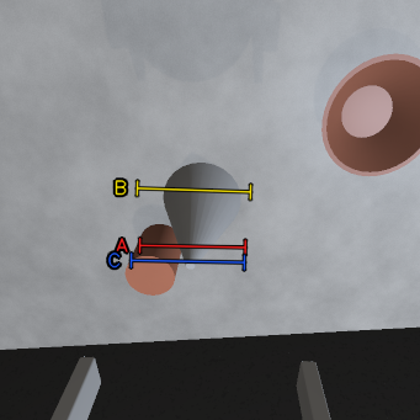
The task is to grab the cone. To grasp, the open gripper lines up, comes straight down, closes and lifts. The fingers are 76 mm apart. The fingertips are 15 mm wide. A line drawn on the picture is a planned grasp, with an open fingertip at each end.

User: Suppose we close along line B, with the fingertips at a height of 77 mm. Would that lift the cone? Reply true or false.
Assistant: false
